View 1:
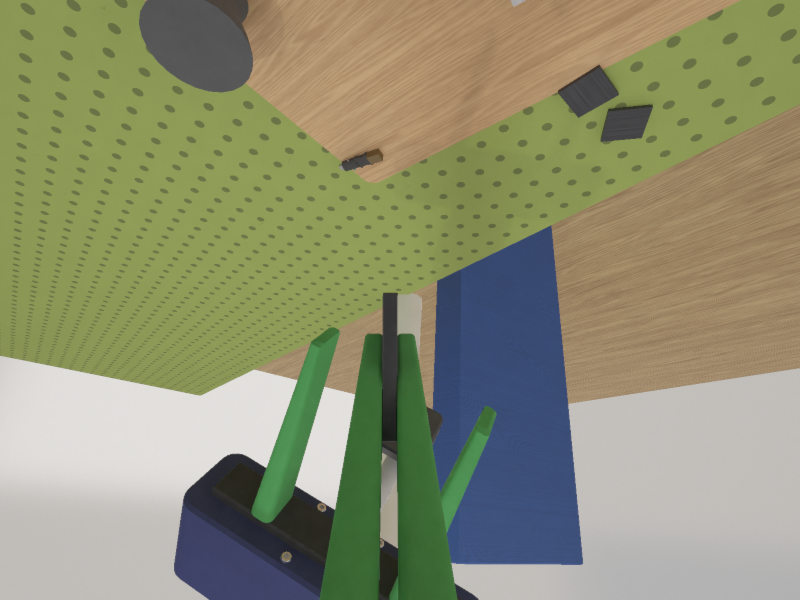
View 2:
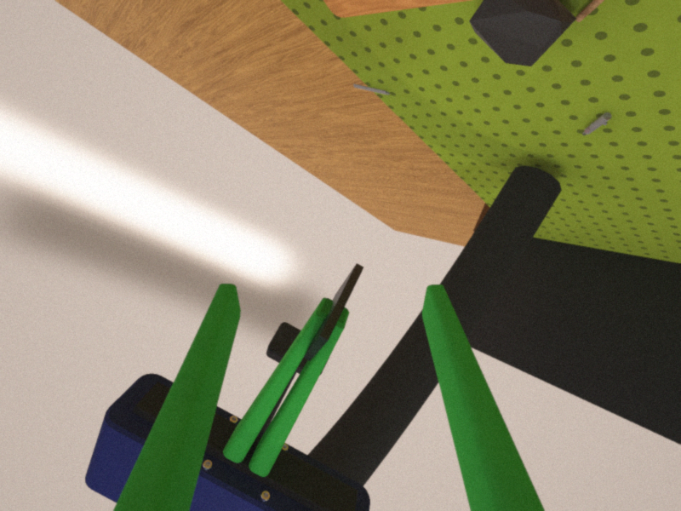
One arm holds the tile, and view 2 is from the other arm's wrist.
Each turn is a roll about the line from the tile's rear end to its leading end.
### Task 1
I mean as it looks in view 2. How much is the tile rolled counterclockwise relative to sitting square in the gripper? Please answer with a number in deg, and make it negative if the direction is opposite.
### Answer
0
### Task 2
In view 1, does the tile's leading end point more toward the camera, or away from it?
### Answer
Away
